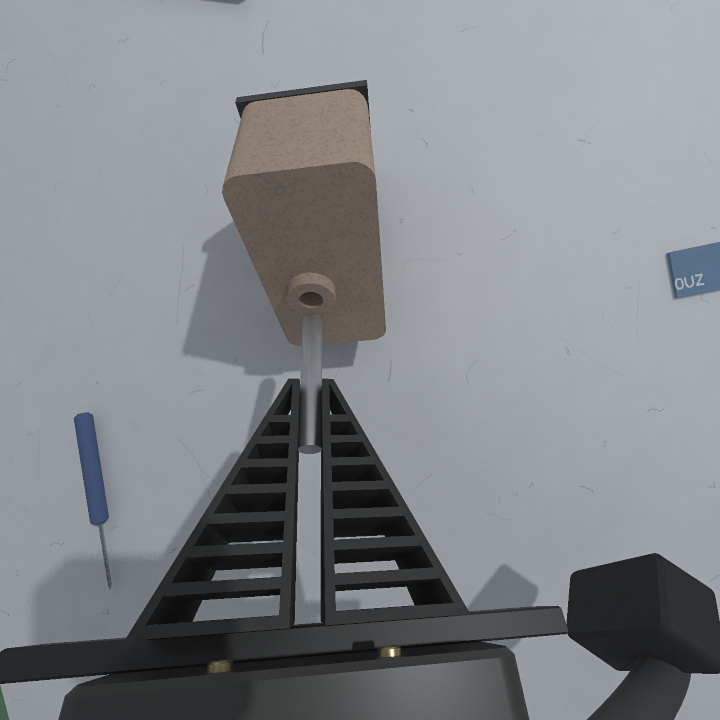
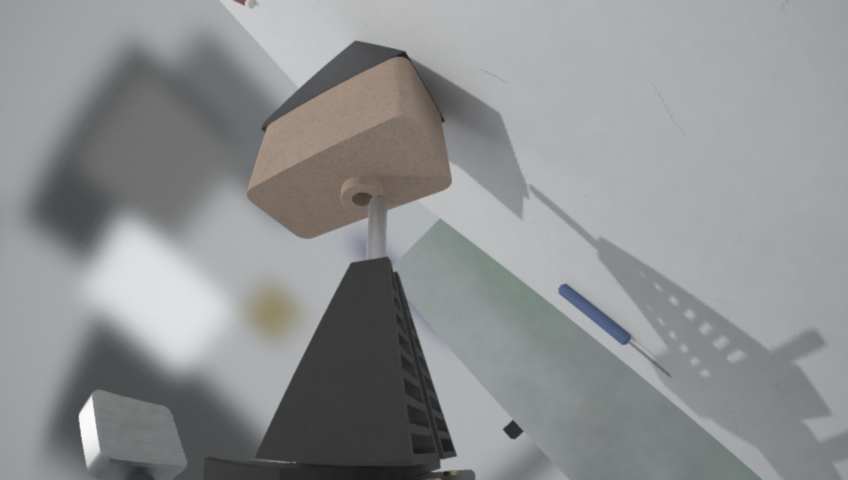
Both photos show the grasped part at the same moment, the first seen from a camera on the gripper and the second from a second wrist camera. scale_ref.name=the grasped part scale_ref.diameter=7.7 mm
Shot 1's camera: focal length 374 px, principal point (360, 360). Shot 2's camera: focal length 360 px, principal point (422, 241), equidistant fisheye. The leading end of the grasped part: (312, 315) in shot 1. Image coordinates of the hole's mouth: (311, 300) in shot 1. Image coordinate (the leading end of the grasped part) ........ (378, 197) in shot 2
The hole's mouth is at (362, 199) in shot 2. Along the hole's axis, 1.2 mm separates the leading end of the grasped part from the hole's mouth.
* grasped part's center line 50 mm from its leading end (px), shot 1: (310, 427)
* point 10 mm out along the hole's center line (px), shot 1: (310, 320)
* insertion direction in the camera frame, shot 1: [-0.04, -0.84, 0.54]
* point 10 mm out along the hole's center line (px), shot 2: (362, 217)
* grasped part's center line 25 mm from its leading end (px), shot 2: (376, 246)
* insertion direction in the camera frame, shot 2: [-0.08, -0.84, 0.54]
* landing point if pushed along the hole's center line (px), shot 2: (378, 195)
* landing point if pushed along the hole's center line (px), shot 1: (312, 312)
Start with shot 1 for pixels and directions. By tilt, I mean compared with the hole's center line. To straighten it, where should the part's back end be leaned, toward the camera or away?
It should be leaned away from the camera.
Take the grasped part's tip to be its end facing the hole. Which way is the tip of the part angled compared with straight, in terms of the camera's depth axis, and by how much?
Away from the camera, 2°
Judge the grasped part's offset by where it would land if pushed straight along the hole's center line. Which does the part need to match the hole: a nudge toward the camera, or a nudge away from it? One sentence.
It needs a nudge toward the camera.
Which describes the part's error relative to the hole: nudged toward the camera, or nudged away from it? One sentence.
It's nudged away from the camera.
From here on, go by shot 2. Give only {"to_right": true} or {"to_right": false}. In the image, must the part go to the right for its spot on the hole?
{"to_right": false}
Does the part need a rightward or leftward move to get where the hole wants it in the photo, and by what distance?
Leftward, 6.9 mm
